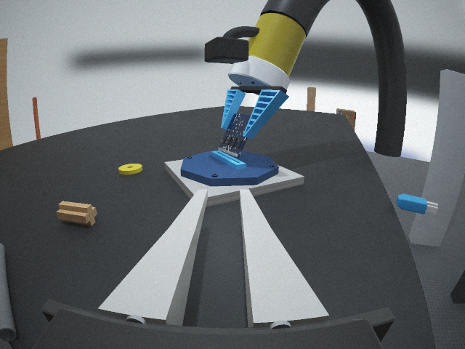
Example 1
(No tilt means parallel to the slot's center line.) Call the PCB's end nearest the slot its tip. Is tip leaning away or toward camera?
toward

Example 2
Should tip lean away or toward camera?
away

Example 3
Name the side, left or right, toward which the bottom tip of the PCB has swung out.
left

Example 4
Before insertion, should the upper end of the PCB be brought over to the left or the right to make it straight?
left

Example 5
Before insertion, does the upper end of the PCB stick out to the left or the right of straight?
right
